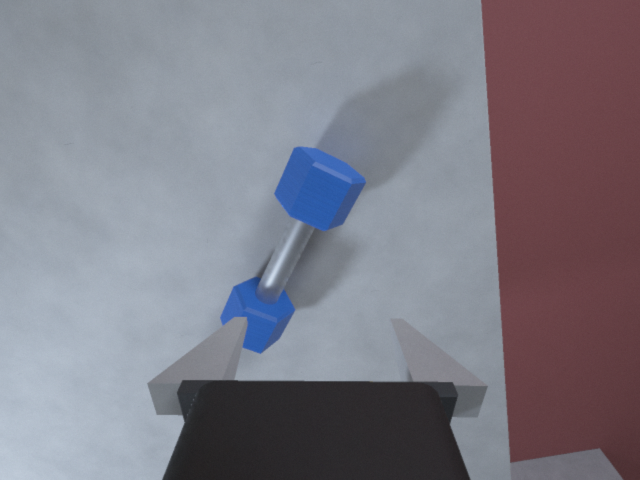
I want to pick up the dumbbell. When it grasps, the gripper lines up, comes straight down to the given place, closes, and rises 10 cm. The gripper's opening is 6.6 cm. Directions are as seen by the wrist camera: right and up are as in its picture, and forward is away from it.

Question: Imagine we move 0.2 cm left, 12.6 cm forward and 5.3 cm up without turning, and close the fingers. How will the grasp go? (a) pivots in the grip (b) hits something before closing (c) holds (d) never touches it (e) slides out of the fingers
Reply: e

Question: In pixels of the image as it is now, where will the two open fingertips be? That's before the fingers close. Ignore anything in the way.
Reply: (277, 221) and (355, 222)

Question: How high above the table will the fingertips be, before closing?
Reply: 4.7 cm

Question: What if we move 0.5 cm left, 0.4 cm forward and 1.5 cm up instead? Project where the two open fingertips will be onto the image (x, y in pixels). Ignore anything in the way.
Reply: (238, 287) and (376, 288)

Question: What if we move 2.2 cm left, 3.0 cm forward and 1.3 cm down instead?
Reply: (219, 330) and (338, 331)

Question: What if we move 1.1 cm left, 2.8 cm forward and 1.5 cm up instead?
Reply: (238, 281) and (359, 282)

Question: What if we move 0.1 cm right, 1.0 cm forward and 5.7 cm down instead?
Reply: (254, 432) and (388, 433)

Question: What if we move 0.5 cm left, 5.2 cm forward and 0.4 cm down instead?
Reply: (257, 306) and (363, 306)

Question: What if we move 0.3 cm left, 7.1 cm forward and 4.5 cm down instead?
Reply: (266, 362) and (363, 363)

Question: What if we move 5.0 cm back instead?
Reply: (211, 359) and (422, 361)

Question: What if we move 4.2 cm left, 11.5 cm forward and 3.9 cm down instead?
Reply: (226, 334) and (308, 335)
